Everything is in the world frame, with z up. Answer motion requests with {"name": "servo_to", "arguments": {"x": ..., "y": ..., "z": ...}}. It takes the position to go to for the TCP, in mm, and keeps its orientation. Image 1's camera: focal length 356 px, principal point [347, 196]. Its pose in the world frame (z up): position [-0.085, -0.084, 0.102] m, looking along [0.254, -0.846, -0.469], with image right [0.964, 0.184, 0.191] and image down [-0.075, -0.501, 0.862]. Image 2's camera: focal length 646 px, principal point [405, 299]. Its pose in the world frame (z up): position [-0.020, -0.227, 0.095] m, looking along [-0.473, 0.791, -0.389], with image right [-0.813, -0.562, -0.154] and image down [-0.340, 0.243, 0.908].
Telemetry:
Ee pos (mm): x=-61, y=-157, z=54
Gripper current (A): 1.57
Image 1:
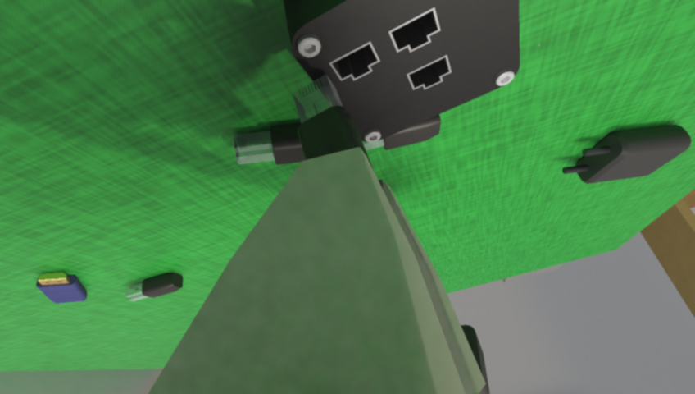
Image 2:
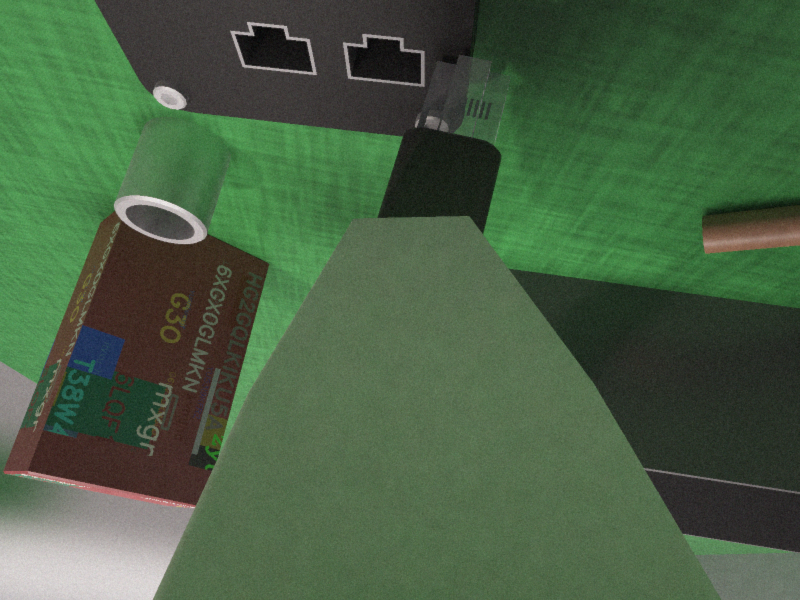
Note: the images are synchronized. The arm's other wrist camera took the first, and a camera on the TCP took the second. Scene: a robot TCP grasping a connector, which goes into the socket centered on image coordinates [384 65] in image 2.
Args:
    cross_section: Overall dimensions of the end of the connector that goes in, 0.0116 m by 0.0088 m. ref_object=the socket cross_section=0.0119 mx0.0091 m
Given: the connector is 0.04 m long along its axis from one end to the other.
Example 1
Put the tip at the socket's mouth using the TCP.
{"name": "servo_to", "arguments": {"x": -50, "y": -148, "z": 52}}
